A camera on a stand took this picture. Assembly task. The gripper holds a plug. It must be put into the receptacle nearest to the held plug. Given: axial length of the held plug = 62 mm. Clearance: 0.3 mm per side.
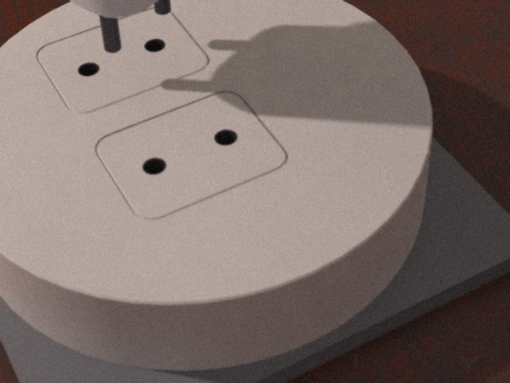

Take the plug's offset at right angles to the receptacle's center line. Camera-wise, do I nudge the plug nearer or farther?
farther
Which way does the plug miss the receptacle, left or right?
right
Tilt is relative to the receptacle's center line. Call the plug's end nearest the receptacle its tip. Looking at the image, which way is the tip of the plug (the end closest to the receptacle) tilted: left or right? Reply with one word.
left
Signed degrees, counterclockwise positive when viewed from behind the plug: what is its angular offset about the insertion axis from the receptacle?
+24.3
